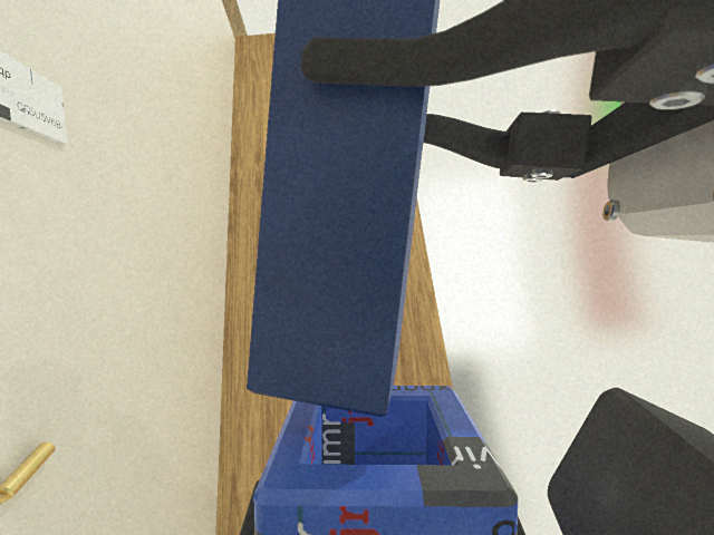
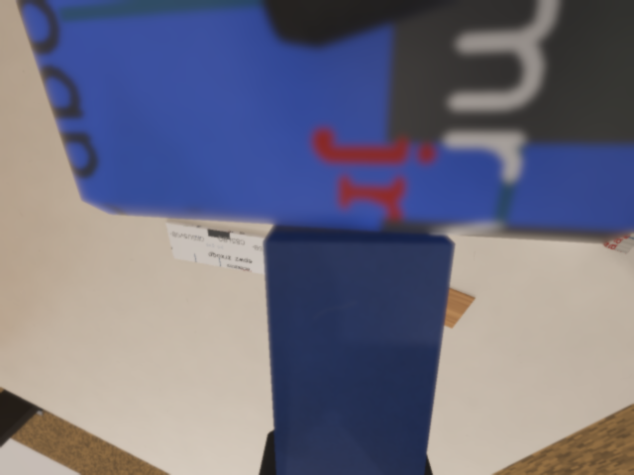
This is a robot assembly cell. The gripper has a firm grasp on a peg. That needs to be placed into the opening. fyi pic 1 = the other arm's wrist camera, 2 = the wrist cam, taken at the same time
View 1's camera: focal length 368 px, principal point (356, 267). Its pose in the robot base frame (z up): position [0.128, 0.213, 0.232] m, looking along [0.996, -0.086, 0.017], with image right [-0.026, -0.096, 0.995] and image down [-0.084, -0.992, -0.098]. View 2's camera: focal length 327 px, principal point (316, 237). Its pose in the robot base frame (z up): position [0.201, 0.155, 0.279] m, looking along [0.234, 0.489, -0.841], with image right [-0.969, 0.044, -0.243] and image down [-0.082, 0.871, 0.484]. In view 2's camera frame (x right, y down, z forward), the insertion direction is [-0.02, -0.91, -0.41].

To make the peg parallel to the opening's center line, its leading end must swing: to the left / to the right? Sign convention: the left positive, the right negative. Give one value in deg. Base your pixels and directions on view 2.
+0.4
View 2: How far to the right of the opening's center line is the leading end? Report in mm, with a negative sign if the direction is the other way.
+0.8
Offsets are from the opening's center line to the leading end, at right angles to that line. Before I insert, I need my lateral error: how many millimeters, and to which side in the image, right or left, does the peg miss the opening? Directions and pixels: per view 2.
0.8 mm, right
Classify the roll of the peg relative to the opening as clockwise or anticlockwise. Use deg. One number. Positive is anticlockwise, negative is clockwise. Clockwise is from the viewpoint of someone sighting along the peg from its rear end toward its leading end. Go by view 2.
-9.2
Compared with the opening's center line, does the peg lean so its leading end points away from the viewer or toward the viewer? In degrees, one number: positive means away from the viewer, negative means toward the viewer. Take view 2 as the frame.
+6.2
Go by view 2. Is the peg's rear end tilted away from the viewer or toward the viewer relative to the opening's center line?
toward
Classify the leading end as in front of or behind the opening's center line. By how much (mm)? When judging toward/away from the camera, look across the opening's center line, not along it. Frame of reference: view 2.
behind, 9.9 mm
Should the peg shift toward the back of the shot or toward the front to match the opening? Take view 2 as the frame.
Toward the front
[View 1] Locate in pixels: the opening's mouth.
(375, 423)
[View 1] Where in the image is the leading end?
(331, 380)
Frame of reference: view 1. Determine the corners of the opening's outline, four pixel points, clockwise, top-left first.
(321, 396), (426, 397), (452, 461), (304, 460)
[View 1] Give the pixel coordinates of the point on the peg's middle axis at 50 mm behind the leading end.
(354, 154)
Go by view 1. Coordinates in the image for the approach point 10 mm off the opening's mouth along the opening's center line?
(375, 381)
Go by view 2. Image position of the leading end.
(352, 212)
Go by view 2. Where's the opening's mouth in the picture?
(348, 169)
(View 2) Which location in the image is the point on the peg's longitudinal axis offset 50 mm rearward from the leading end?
(346, 424)
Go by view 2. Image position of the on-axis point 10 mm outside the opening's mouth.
(347, 233)
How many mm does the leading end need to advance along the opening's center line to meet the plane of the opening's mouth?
10.0 mm
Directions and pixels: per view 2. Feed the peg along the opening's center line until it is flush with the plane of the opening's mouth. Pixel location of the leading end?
(353, 156)
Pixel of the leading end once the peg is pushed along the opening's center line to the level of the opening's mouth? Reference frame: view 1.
(331, 423)
